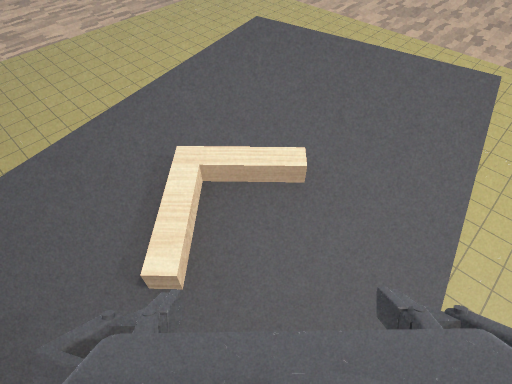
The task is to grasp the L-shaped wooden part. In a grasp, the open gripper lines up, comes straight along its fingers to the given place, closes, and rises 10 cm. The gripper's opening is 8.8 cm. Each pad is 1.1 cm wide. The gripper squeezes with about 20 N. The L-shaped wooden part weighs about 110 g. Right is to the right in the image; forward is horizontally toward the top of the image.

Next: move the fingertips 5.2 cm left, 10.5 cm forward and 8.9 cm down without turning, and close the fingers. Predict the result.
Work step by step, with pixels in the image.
Open fingertips: (160, 224) and (259, 223)
Their height above the table: 1.9 cm
Way in: a finger hits the L-shaped wooden part at (151, 235).
Answer: A finger hits the L-shaped wooden part on the way in.

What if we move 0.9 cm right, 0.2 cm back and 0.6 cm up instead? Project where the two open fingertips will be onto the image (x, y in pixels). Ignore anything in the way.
(199, 304) and (402, 301)

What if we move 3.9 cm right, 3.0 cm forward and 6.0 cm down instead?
(265, 292) and (398, 290)

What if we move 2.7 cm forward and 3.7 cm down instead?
(200, 282) and (347, 280)

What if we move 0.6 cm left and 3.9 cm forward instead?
(181, 232) and (346, 229)

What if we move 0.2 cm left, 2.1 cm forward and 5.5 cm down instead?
(199, 304) and (339, 302)

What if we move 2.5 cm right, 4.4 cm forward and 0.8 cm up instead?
(239, 214) and (406, 212)

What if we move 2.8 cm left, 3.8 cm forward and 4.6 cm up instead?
(106, 173) and (317, 170)
